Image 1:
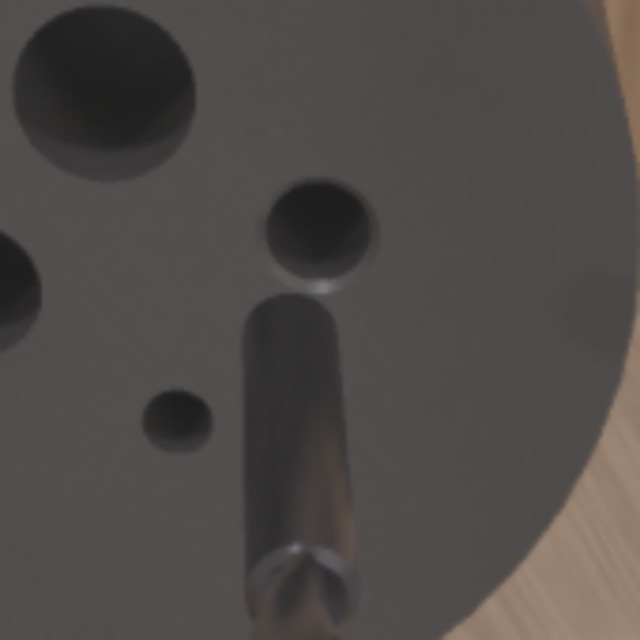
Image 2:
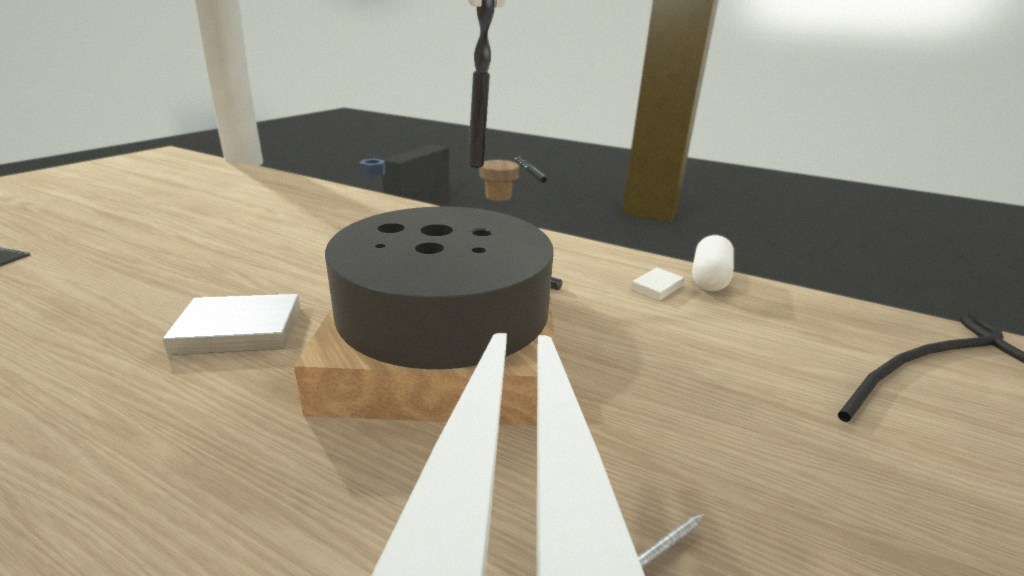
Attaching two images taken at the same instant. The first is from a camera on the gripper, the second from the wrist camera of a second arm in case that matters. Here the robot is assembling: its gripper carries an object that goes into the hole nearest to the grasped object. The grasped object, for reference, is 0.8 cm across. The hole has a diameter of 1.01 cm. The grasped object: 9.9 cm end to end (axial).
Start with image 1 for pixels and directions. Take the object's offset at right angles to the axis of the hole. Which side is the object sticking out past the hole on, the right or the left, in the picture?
left
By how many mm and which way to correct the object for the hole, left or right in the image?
2 mm right
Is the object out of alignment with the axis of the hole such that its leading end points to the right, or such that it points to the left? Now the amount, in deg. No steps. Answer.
Left, 3°
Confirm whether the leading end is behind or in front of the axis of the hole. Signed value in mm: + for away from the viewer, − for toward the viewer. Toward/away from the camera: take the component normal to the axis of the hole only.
-5
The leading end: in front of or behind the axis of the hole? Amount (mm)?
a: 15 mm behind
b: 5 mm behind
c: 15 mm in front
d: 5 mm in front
d
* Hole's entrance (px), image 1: (317, 235)
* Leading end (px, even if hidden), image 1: (289, 333)
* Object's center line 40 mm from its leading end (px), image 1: (301, 569)
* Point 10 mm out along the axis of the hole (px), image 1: (314, 276)
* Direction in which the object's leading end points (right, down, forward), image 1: [-0.01, -0.48, 0.88]
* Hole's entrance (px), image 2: (482, 232)
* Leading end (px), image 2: (475, 166)
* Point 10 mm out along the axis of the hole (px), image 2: (482, 214)
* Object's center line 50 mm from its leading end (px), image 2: (482, 58)
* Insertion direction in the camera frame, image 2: [-0.04, 0.88, 0.47]
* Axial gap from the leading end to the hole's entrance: 34 mm
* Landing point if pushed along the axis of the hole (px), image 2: (475, 229)
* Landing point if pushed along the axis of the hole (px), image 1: (303, 186)
